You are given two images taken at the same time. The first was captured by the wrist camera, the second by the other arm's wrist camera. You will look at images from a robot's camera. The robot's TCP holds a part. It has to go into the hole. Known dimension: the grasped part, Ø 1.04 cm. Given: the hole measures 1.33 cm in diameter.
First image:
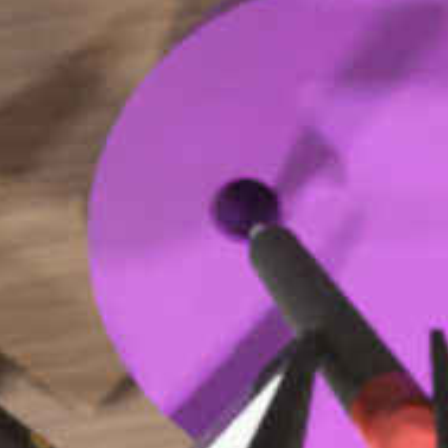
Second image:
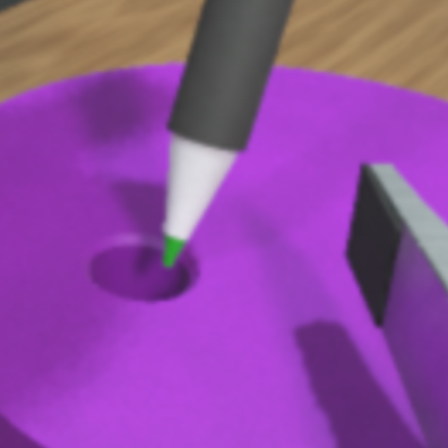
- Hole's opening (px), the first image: (247, 210)
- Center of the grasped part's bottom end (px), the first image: (256, 225)
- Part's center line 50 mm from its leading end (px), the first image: (319, 313)
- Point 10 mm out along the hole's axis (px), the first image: (240, 228)
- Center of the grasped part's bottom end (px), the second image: (167, 265)
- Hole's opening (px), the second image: (140, 266)
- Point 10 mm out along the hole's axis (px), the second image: (150, 200)
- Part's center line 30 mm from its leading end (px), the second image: (237, 37)
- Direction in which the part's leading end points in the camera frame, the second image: [-0.25, 0.92, 0.30]
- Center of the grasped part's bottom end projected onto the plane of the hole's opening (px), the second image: (166, 271)
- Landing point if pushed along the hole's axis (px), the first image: (256, 224)
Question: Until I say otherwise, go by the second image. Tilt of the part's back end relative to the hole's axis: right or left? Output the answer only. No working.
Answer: Right
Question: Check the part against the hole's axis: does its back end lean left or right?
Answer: Right
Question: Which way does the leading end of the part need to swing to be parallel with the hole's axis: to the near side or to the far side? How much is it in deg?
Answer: Far side, 17 degrees
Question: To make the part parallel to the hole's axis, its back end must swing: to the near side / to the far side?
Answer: Near side
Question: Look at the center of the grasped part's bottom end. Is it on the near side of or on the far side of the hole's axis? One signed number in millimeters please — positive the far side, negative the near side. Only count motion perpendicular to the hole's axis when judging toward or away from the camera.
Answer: -0.3
